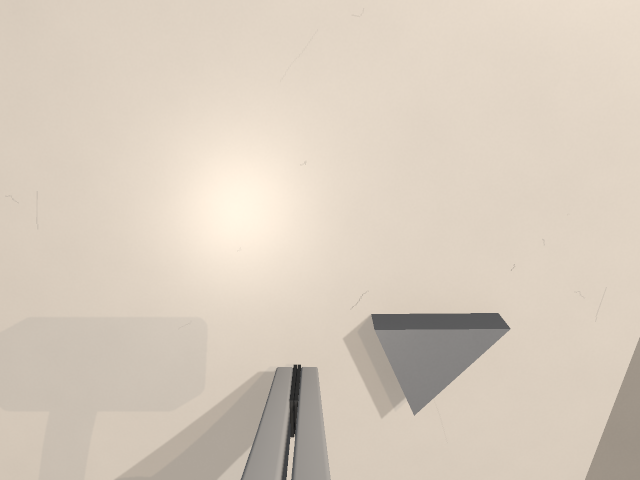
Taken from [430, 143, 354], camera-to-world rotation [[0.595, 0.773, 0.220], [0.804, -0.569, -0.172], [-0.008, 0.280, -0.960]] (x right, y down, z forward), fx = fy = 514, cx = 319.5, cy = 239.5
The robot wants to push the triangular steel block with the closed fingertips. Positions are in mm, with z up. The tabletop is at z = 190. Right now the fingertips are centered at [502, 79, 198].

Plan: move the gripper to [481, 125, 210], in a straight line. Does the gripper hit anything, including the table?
No

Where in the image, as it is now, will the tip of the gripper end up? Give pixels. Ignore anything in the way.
[379, 273]

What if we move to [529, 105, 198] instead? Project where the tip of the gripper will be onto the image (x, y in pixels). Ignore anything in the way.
[406, 398]

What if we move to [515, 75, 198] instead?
[313, 412]

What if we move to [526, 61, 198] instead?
[299, 454]

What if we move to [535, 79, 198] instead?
[354, 447]
